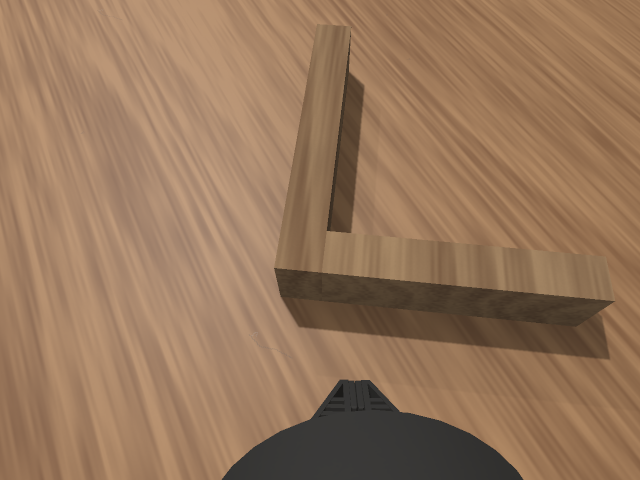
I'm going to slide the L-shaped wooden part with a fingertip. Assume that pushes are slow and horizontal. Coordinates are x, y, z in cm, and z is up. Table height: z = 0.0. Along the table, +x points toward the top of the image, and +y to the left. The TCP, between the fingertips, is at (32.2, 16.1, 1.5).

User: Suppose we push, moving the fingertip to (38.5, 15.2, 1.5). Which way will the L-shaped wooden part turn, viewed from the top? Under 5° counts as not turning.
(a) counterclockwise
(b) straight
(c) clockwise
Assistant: b

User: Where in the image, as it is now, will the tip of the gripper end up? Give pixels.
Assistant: (370, 244)

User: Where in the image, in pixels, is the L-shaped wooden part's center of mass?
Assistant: (371, 199)

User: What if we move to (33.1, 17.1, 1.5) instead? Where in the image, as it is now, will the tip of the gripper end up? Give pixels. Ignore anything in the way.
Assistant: (323, 376)

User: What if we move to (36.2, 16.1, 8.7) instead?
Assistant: (364, 191)
